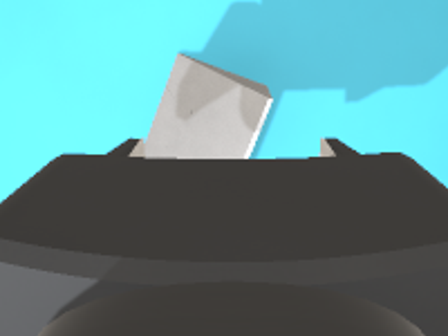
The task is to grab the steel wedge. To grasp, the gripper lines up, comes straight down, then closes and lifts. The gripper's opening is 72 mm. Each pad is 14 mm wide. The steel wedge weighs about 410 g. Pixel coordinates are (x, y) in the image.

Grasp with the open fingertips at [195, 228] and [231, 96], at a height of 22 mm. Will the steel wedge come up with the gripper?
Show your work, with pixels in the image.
Way in: a finger hits the steel wedge at [246, 102].
Answer: No.
